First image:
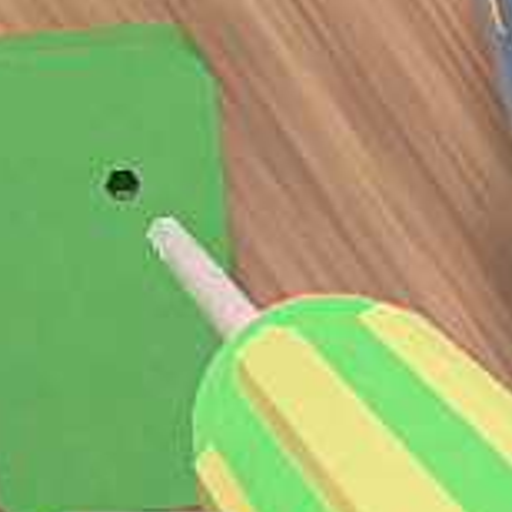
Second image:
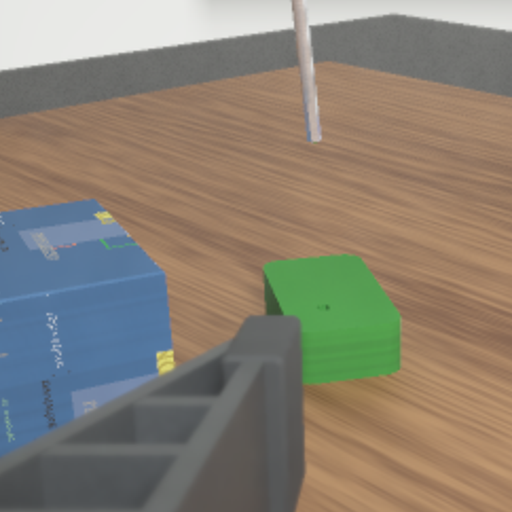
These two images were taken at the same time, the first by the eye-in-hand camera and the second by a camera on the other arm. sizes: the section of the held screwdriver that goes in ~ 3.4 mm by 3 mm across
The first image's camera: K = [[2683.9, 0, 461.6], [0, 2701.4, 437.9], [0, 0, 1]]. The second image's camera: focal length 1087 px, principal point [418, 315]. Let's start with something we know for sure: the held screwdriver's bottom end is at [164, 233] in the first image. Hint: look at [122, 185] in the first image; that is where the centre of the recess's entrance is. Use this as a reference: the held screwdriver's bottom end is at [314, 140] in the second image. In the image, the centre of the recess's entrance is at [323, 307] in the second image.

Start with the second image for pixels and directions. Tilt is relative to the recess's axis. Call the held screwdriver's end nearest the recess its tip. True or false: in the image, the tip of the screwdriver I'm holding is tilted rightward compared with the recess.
True
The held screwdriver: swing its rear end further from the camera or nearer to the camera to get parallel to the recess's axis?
further
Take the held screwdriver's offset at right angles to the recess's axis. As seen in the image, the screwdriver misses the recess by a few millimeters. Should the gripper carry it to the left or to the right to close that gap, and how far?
To the right, 1 mm
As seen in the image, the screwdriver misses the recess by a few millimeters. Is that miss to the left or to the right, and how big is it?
To the left, 1 mm
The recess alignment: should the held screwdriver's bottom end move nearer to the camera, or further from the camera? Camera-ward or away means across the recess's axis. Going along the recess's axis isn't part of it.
further
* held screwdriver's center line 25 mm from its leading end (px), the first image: [208, 286]
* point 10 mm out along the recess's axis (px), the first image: [127, 209]
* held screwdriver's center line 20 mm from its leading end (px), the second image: [305, 59]
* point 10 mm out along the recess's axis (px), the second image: [322, 272]
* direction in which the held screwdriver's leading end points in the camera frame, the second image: [0.06, 0.87, 0.50]
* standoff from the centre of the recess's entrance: 47 mm
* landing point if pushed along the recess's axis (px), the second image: [320, 319]
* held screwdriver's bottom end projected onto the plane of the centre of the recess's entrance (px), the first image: [137, 117]
